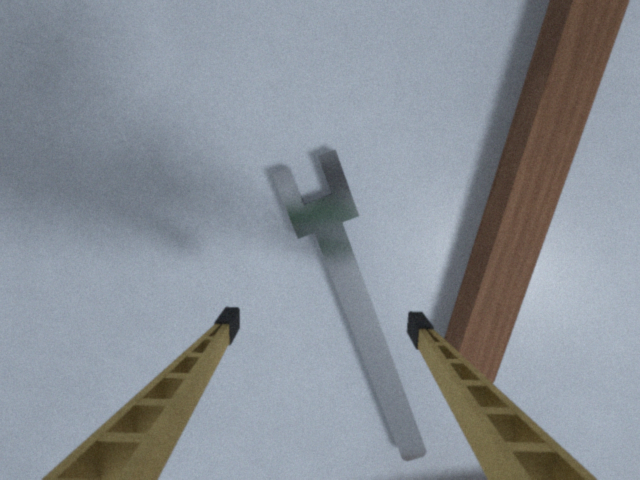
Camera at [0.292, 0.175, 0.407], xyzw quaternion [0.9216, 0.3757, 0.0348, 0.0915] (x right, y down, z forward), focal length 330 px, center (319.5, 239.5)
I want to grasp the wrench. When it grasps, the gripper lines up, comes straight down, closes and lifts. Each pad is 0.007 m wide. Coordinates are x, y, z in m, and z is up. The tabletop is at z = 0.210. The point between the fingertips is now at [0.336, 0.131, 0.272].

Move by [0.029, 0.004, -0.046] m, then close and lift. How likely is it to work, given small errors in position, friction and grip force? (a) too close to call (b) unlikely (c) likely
b
